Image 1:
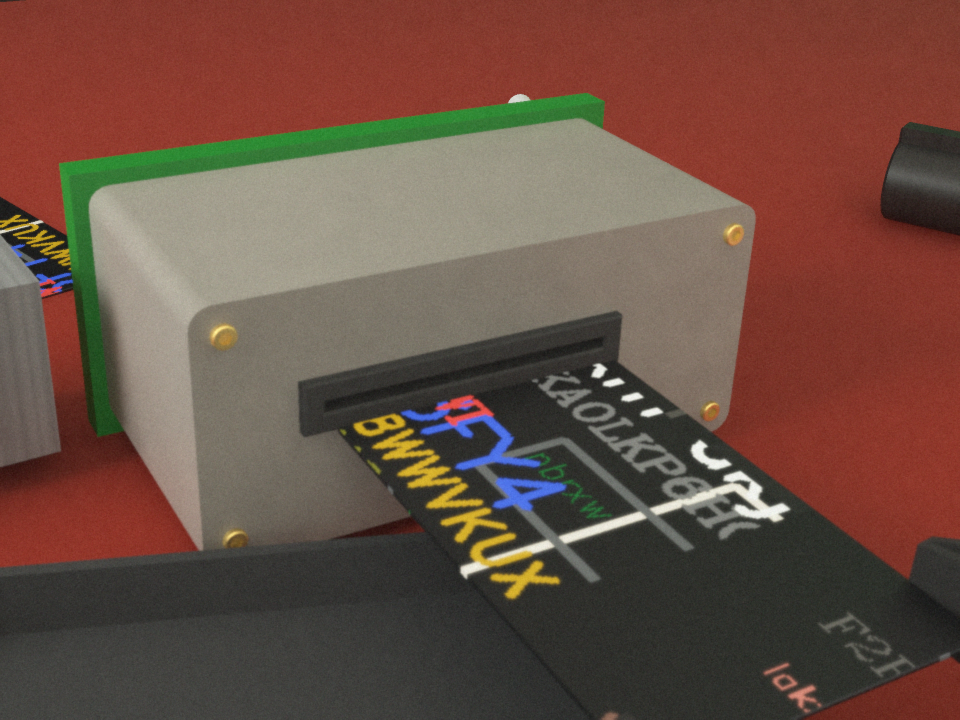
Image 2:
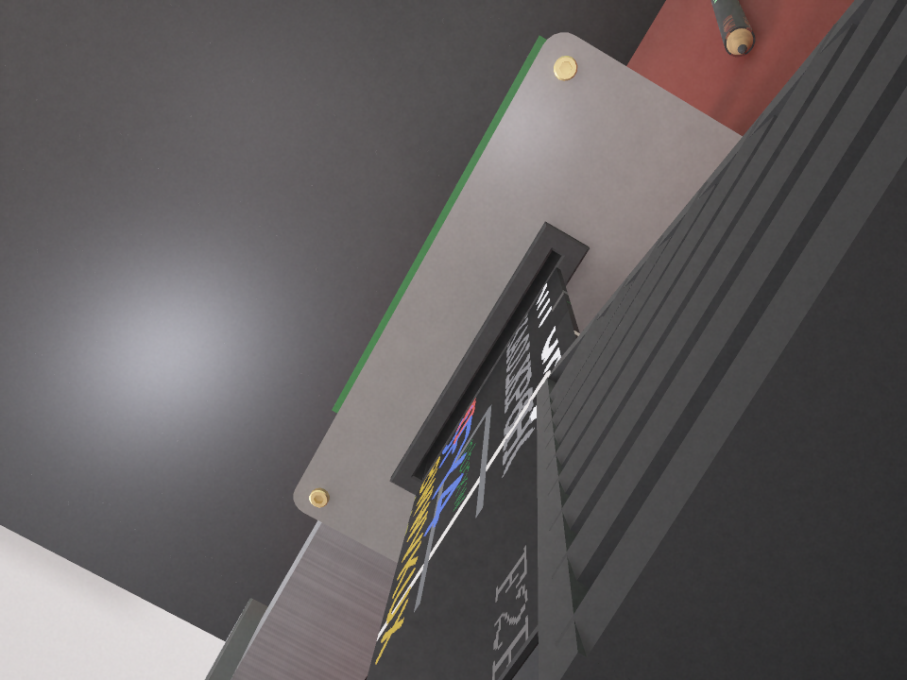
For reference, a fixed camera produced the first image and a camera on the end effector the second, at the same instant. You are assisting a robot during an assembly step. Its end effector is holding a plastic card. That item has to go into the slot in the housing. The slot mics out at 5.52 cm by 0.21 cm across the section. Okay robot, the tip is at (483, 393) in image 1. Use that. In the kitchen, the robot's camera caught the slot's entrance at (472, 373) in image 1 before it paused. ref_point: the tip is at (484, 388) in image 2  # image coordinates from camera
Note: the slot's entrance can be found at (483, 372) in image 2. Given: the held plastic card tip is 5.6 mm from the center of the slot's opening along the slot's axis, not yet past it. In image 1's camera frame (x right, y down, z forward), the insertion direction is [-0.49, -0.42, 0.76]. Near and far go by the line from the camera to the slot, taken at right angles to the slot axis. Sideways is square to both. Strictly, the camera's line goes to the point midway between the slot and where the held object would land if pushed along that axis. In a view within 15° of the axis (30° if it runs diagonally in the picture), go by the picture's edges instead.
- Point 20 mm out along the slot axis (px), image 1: (532, 427)
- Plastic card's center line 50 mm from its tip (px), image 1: (655, 549)
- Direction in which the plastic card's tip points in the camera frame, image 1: [-0.49, -0.42, 0.76]
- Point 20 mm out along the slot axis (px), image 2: (478, 410)
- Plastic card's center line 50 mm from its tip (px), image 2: (467, 527)
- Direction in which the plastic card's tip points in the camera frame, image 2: [0.08, -0.28, 0.96]
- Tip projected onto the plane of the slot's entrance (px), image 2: (485, 378)
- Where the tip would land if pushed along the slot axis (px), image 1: (467, 379)

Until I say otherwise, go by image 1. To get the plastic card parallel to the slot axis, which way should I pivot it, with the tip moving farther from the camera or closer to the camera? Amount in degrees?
0°

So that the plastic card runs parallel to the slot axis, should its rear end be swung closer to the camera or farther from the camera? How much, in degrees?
0°

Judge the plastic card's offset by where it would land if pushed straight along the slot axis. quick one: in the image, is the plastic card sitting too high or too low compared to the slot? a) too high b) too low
b

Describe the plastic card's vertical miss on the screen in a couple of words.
Too far down

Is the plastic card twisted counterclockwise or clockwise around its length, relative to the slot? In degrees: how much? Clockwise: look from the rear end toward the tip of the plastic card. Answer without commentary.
0°
